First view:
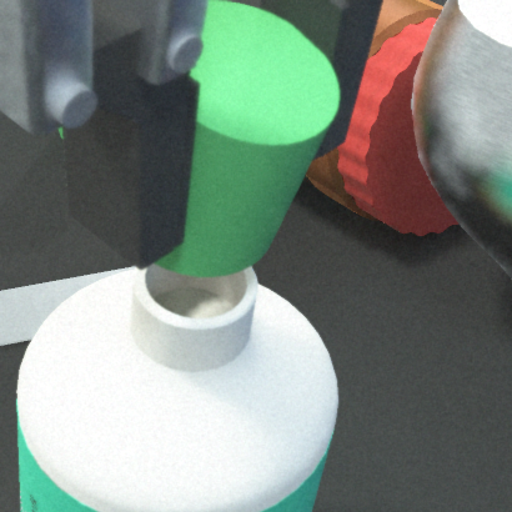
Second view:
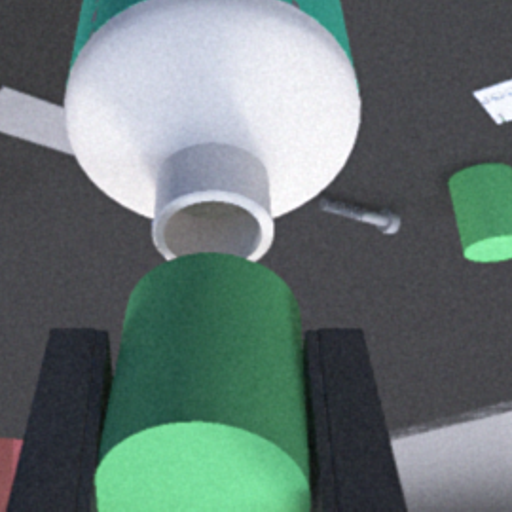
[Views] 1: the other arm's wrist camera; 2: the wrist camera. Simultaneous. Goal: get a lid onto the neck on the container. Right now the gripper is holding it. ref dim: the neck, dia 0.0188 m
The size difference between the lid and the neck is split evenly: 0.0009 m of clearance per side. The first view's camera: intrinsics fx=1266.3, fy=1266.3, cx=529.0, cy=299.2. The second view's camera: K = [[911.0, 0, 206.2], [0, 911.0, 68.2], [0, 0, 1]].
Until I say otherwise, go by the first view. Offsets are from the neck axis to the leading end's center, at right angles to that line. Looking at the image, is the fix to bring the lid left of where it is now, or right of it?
The fix is to bring it right.

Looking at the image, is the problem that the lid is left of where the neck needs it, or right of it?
It's left of it.

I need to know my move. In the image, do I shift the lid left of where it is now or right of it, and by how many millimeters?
Right of it, 2.0 mm

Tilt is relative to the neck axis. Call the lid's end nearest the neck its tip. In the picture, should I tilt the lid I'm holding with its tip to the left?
No

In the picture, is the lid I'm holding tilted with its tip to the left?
Yes

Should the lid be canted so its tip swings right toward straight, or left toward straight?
Right

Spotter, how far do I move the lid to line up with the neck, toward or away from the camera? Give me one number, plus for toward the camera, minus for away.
+1.7 mm

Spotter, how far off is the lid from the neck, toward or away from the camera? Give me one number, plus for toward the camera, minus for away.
-1.7 mm

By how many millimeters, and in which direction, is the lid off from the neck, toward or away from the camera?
1.7 mm away from the camera

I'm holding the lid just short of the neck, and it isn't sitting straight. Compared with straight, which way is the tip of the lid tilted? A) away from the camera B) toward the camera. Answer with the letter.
A

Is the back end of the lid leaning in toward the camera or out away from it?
toward
